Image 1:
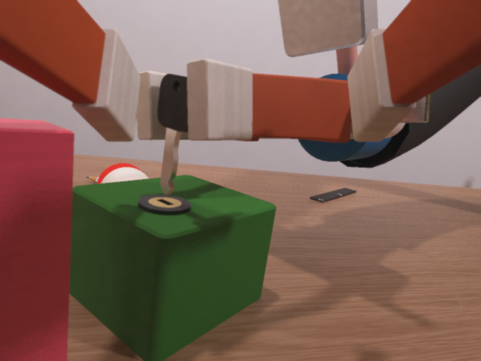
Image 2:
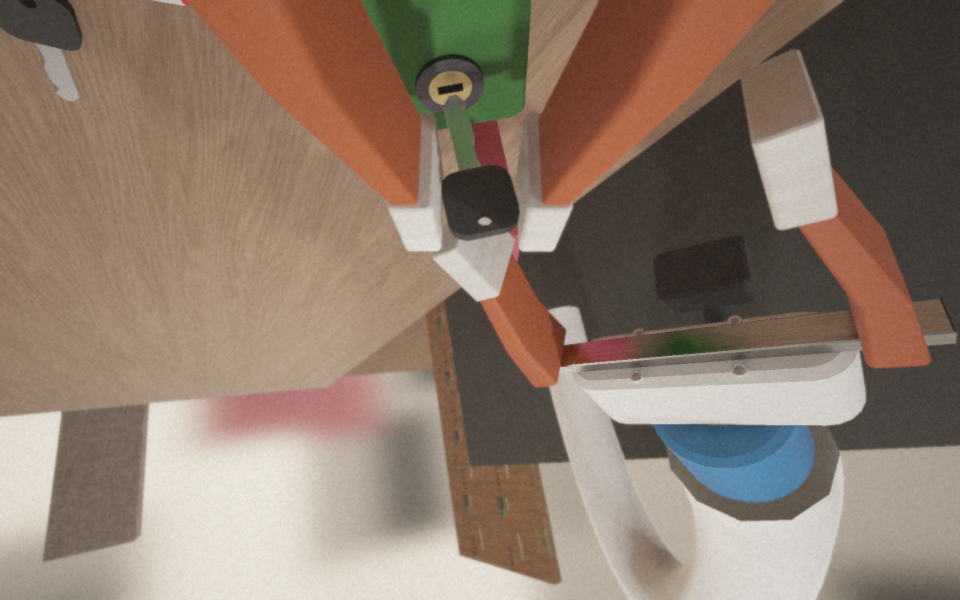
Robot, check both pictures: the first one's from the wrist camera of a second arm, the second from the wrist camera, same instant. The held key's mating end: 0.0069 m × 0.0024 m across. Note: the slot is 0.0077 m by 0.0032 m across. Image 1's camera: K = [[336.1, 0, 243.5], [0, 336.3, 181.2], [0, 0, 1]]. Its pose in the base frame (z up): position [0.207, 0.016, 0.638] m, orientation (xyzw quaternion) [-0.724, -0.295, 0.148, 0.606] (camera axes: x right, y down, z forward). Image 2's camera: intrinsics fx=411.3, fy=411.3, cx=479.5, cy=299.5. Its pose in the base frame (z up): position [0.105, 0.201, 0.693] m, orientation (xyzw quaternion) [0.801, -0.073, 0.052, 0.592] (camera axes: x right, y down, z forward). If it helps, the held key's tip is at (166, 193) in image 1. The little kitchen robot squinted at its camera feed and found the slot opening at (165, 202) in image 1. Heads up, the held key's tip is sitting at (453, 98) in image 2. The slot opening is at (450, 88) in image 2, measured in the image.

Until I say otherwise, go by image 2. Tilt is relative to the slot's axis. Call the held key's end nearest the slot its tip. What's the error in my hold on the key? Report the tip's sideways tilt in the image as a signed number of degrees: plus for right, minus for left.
-3.1°
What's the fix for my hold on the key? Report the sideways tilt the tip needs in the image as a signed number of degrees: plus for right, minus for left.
3.1°
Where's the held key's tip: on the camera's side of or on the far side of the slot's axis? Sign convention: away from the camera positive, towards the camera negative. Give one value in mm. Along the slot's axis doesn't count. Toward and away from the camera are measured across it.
-0.2
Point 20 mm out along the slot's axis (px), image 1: (169, 152)
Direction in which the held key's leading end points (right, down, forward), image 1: [-0.18, 0.95, 0.26]
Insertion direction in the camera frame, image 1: [-0.14, 0.96, 0.22]
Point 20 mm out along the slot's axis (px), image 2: (461, 144)
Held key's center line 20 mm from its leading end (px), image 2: (467, 154)
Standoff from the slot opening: 3.7 mm
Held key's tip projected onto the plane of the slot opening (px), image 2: (451, 88)
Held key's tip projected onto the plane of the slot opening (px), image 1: (165, 202)
